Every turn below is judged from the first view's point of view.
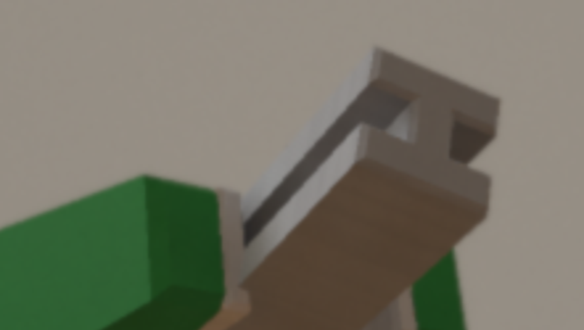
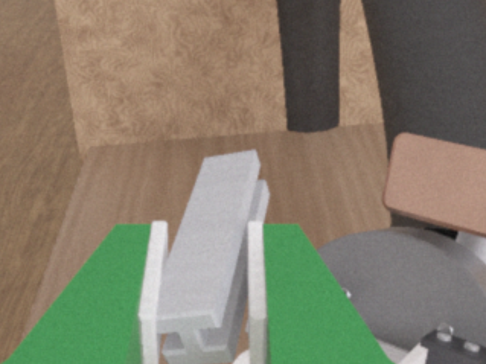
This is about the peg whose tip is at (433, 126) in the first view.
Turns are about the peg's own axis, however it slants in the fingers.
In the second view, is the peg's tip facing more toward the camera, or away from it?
away

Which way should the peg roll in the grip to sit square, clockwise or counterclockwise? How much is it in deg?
counterclockwise, 16°
